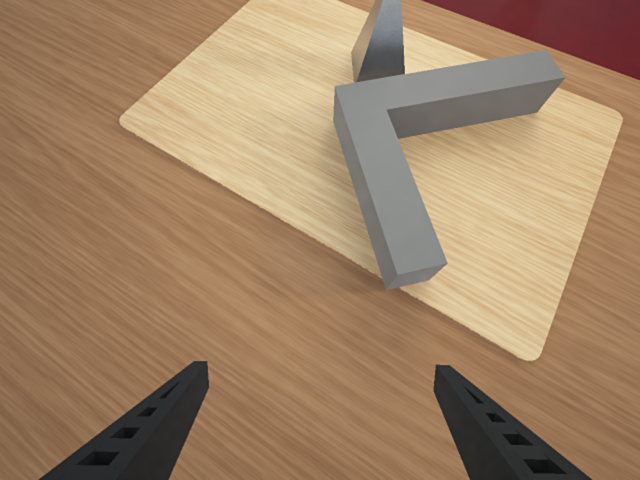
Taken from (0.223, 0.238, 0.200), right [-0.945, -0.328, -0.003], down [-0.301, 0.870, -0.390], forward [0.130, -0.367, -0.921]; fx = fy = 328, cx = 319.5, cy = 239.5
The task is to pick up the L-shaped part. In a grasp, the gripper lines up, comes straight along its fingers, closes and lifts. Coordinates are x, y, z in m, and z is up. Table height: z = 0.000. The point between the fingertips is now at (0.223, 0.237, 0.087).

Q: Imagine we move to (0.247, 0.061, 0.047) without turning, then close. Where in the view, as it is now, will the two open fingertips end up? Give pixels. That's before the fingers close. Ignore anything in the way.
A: (318, 81) and (431, 81)

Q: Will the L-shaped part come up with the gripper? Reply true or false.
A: false

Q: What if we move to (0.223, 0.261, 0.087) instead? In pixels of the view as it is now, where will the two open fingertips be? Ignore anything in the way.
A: (170, 460) and (417, 465)

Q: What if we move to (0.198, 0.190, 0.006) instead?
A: (326, 310) and (448, 312)
